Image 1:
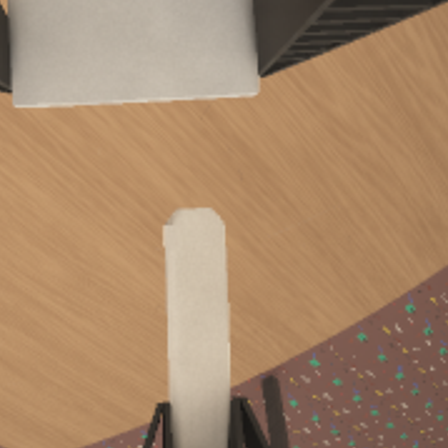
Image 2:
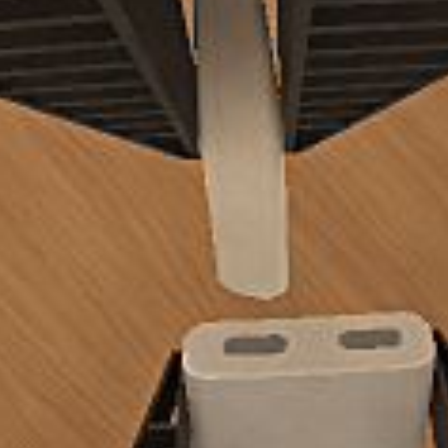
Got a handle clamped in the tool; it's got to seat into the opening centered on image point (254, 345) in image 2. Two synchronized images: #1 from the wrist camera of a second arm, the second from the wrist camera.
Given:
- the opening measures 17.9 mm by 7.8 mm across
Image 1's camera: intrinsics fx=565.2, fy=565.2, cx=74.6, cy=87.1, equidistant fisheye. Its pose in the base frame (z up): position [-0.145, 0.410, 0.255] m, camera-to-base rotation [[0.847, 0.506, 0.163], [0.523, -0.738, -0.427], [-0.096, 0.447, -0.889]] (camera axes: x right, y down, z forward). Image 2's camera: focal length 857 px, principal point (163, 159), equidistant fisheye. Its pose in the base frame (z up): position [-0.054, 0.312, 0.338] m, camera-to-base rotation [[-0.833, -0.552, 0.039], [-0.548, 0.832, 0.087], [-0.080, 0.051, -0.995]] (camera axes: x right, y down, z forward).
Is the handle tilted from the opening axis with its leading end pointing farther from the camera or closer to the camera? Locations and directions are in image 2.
Farther
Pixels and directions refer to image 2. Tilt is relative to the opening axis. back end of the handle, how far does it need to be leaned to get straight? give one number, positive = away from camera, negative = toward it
+18°
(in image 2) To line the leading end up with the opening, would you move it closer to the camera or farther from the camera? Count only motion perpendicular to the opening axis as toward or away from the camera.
Farther
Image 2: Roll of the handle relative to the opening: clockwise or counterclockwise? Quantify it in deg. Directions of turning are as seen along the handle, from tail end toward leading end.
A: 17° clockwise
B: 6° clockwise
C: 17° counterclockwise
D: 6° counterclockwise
A
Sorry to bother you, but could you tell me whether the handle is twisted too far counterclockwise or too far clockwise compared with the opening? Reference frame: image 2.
Clockwise
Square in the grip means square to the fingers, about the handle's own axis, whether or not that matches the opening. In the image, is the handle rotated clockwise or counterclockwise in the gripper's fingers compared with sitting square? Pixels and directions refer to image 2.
clockwise
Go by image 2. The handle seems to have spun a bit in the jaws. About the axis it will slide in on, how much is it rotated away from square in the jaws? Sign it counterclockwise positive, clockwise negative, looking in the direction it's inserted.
-17°
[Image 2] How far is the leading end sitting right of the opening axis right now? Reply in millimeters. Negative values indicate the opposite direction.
+0.5
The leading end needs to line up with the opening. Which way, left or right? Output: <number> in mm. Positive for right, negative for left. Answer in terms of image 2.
-0.5
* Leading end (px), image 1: (193, 209)
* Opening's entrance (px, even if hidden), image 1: (187, 97)
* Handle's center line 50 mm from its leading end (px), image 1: (200, 398)
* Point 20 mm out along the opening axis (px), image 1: (190, 169)
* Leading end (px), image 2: (253, 290)
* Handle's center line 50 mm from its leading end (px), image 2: (241, 137)
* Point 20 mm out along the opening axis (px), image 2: (251, 285)
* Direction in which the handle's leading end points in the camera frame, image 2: [0.13, 0.69, 0.71]
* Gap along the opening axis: 28.1 mm
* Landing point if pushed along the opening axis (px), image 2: (258, 378)
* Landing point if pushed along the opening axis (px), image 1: (189, 100)
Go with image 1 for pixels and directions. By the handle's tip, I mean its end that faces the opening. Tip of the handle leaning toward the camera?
No
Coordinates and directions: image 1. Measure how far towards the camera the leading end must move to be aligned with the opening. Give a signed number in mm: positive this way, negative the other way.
-12.9
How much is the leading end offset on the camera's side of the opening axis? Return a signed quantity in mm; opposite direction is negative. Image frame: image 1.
+12.9
